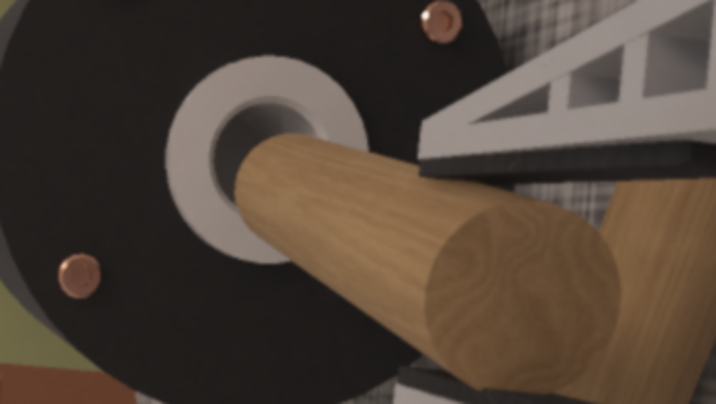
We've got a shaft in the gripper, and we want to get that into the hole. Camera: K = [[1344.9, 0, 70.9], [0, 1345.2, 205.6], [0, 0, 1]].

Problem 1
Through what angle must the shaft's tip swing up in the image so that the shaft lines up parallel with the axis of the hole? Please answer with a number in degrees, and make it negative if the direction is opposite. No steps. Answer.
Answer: -5

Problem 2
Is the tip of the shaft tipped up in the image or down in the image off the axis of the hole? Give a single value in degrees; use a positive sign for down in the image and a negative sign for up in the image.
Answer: -5

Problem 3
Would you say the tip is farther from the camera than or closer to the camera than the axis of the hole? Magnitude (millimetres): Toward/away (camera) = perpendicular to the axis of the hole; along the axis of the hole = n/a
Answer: 0.4 mm closer

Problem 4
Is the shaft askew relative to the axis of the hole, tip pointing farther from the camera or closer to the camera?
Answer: farther

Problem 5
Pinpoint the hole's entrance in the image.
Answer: (270, 159)

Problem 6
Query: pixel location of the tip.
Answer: (291, 190)

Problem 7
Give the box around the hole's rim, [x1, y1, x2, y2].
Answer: [215, 102, 325, 217]

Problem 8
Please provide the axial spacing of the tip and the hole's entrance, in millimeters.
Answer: 11.3

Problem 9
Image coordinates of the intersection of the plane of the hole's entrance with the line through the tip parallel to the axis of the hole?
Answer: (267, 189)
